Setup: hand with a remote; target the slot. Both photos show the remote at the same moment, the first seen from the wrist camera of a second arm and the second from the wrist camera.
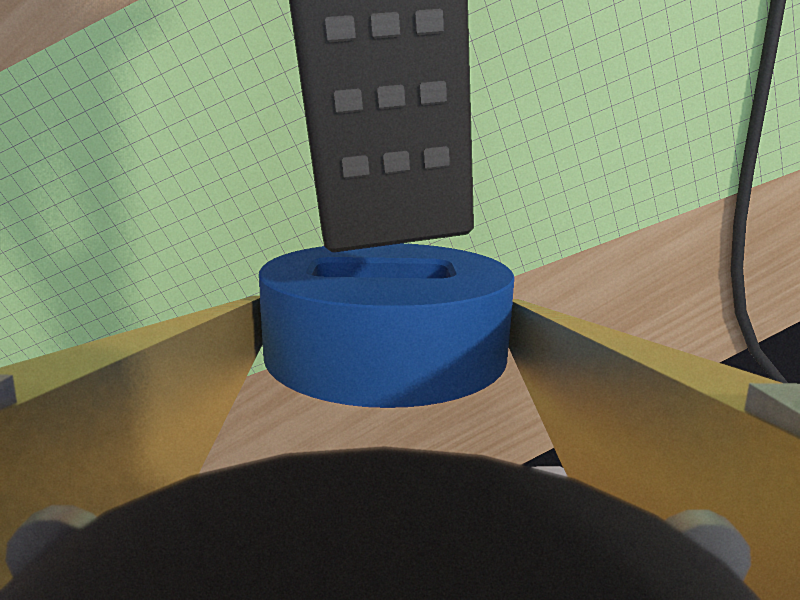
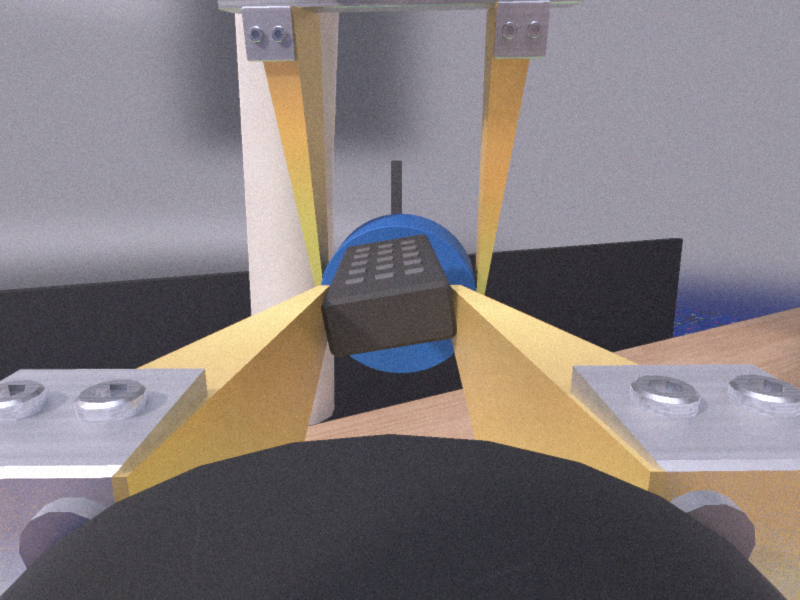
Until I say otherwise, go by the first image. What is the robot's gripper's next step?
Tilt the remote's tail end 6° right and 6° farther from the camera, pivoting on its leading end. Roll it 9° clockwise, as seen from its tail end. Move the remote 3.5 mm left and 24.0 mm farther from the camera. Then guide it straight in.
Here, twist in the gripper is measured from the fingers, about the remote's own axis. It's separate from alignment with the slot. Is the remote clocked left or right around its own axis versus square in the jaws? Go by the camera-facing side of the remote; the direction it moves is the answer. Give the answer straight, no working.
right
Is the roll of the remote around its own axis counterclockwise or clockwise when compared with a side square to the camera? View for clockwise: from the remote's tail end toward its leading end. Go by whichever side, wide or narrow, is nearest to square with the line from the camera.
counterclockwise
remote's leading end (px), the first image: (396, 235)
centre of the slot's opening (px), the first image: (381, 266)
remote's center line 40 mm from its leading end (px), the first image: (379, 35)
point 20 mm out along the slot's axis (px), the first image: (382, 192)
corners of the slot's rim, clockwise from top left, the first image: (318, 257), (445, 259), (453, 277), (308, 275)
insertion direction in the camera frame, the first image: [-0.02, 0.96, 0.29]
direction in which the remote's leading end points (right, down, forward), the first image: [0.08, 0.92, 0.39]
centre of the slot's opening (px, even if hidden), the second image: (400, 304)
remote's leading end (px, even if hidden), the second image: (389, 258)
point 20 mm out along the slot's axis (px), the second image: (396, 322)
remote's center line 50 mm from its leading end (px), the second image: (389, 290)
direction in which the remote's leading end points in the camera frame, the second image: [-0.01, -0.25, 0.97]
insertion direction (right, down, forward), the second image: [0.09, -0.35, 0.93]
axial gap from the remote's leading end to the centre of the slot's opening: 13.2 mm
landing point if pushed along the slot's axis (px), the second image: (392, 249)
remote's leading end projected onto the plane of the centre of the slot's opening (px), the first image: (395, 292)
